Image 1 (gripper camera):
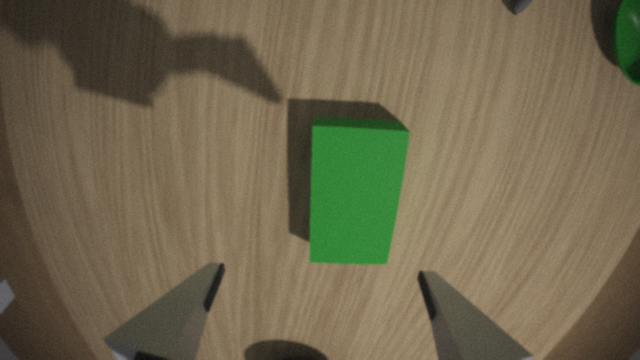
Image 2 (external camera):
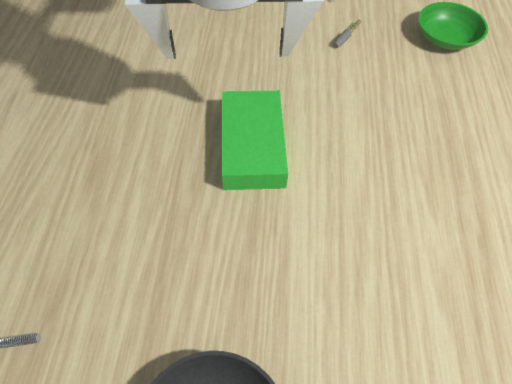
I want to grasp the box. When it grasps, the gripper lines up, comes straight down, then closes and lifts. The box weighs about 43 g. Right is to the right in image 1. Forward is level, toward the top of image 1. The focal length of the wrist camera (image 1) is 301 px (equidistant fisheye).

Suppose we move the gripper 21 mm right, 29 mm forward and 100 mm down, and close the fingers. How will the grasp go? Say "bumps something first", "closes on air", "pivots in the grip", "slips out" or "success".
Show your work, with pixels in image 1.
Open fingertips: (292, 137) and (416, 143)
Their height above the table: 8 mm
Way in: clear.
The fingers overlap it by 17 mm from their tips.
Width at the pads: 61 mm
Once gripped, the pads press on it head-on.
Weight: about 43 g
Center of mass: (353, 196), 41 mm horizontally from the middle of where it's gripped
The pads can hold that.
Answer: success

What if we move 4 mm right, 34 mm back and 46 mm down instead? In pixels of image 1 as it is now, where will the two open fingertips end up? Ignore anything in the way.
(260, 259) and (397, 264)

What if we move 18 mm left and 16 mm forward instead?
(181, 236) and (382, 247)

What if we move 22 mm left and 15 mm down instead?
(193, 244) and (367, 255)

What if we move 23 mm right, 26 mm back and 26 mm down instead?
(285, 274) and (437, 275)

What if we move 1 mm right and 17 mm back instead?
(233, 292) and (413, 299)

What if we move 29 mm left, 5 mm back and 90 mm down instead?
(225, 188) and (346, 193)

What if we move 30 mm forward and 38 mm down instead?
(237, 172) and (409, 178)

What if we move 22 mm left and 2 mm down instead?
(183, 260) and (369, 272)
